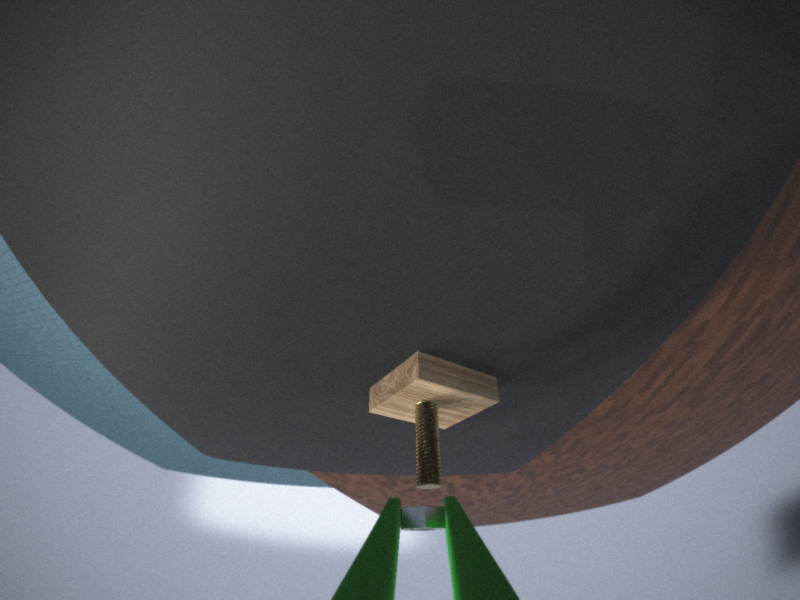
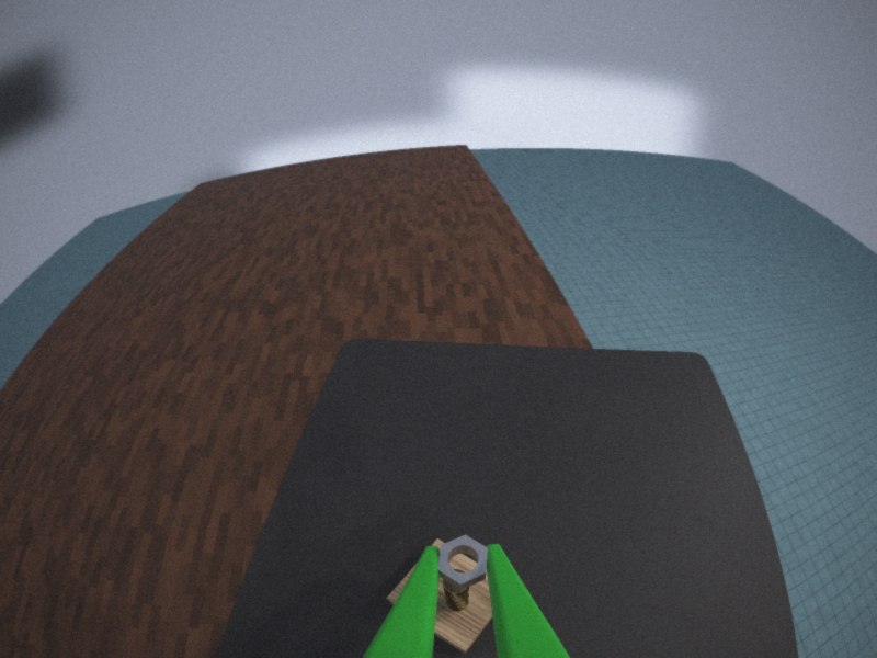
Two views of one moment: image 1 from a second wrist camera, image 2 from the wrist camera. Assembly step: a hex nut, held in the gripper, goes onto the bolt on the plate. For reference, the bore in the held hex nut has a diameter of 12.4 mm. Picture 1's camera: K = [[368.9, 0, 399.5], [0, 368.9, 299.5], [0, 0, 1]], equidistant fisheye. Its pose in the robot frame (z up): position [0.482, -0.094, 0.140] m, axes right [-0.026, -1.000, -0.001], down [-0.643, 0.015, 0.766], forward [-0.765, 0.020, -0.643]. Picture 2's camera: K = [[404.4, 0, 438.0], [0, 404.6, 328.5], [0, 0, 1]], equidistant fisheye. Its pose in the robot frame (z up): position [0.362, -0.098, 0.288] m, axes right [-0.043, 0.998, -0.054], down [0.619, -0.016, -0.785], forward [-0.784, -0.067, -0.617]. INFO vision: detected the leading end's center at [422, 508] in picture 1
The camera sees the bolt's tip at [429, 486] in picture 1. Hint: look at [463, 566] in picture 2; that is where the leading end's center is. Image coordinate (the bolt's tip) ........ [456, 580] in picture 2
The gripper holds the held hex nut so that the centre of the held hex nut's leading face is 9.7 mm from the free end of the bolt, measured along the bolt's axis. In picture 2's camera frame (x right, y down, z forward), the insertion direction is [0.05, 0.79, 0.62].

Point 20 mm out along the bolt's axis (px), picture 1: [430, 528]
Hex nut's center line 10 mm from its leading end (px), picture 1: [422, 529]
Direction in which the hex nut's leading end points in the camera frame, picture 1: [0.00, -0.77, 0.64]
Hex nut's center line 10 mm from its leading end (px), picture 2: [463, 559]
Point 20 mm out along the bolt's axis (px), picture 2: [455, 567]
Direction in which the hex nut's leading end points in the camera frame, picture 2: [0.05, 0.79, 0.62]
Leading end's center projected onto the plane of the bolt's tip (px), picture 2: [463, 572]
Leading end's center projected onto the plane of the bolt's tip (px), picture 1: [422, 488]

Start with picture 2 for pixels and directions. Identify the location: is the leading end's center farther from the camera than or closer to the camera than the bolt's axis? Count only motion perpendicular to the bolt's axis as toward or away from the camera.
Farther

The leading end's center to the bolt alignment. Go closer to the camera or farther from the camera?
Closer

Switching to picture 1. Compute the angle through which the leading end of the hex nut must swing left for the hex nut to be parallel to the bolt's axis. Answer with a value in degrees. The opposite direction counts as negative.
0
